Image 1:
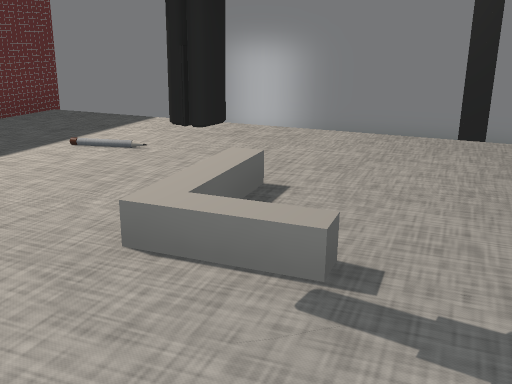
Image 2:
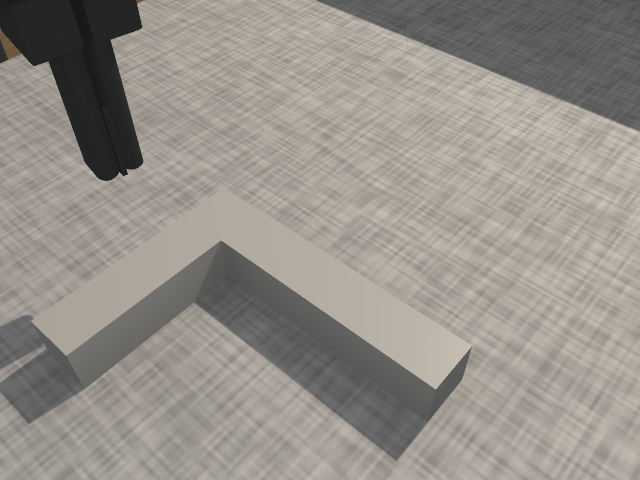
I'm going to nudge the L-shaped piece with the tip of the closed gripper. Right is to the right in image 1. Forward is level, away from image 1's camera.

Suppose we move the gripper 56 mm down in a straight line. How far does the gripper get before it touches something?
About 51 mm
